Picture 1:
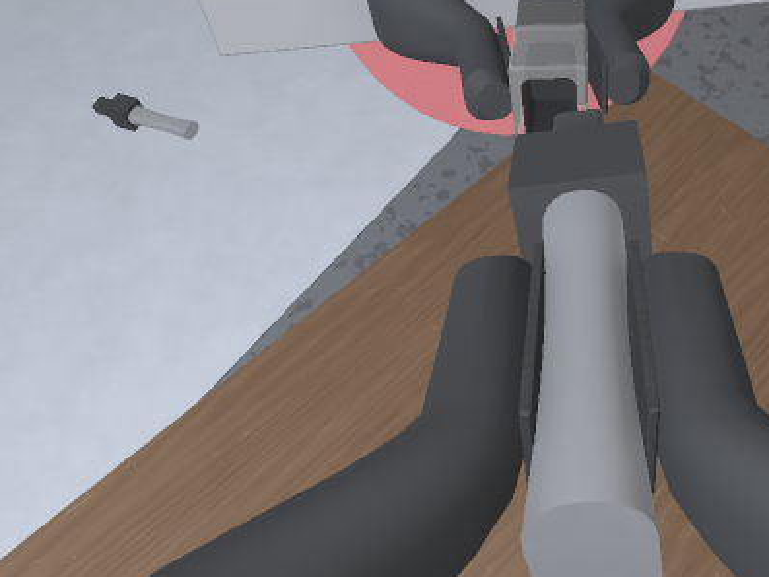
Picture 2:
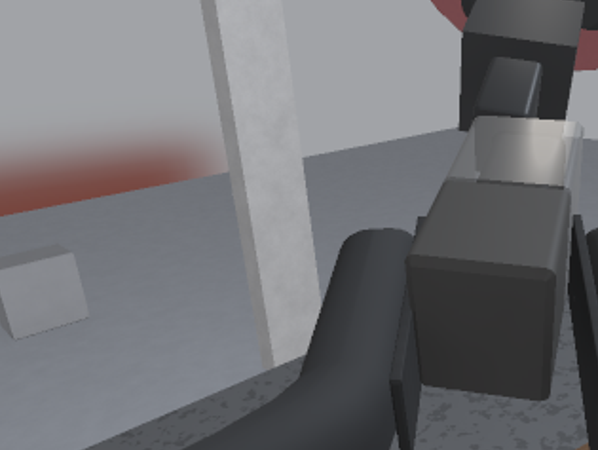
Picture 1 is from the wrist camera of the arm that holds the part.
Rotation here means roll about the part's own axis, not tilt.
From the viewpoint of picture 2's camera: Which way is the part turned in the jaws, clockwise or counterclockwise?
clockwise
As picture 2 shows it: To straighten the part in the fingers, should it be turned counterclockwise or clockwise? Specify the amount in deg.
5.9° counterclockwise
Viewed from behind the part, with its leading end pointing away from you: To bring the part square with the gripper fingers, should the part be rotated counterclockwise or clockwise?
clockwise
